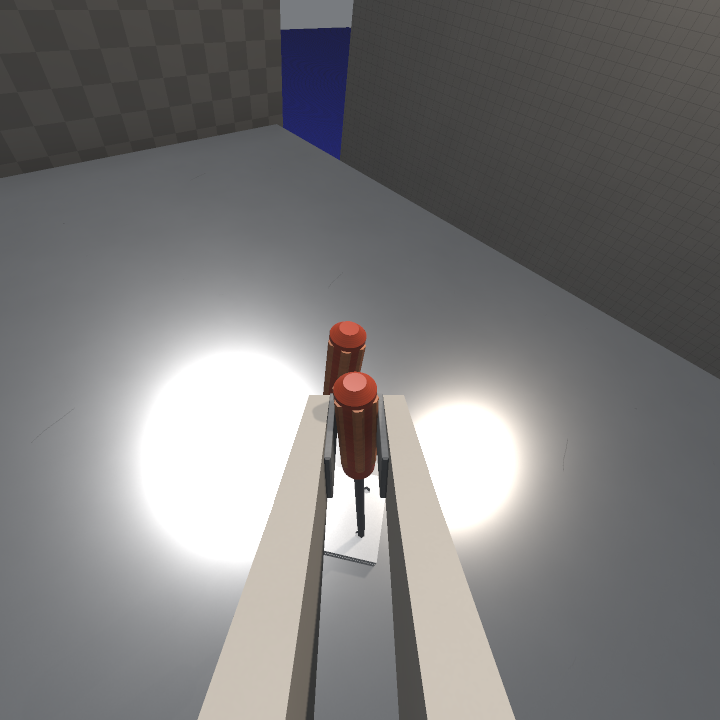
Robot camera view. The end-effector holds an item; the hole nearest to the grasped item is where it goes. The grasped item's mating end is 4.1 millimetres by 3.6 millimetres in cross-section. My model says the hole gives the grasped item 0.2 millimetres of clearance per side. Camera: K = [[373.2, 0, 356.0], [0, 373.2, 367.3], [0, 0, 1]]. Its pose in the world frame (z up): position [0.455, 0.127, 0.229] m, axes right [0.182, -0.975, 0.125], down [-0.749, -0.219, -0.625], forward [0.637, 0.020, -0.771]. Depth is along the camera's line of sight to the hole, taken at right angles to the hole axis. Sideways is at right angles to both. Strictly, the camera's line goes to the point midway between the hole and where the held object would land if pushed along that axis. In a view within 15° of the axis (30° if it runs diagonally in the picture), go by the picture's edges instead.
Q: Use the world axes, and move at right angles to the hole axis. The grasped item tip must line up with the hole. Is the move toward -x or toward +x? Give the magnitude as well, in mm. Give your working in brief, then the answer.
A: Move to the right ≈ -1.2 mm, along [-0.28, -0.96, 0.00]
Move further from the camera ≈ -0.3 mm, along [0.96, -0.28, 0.00]
x: -1.2 × -0.28 + -0.3 × 0.96 = 0.0 mm
Final answer: 0.0 mm

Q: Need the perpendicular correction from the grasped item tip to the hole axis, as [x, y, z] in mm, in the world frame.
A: [0.1, 1.2, 0.0]

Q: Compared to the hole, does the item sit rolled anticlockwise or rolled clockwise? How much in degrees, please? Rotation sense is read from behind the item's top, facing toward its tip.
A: Unclear from this view: probably between 3° clockwise and 29° anticlockwise. A closer look or another angle would help.

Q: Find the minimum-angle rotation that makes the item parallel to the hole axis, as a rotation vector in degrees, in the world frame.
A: [9, 0, 0]

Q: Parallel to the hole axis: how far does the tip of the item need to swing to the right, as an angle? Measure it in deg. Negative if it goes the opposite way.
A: -8

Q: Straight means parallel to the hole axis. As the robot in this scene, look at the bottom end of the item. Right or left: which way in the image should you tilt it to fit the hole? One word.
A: left

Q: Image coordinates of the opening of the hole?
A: (358,534)

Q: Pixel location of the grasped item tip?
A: (361,534)

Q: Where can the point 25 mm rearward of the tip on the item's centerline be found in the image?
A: (360,518)

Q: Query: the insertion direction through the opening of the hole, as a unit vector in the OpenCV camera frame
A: [-0.12, 0.62, 0.77]

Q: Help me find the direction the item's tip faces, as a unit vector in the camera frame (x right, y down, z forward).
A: [0.02, 0.65, 0.76]

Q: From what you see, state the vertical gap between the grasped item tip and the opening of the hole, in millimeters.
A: 1.5 mm

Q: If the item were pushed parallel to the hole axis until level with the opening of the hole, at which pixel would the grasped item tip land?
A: (361,535)

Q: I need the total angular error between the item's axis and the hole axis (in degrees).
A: 9°
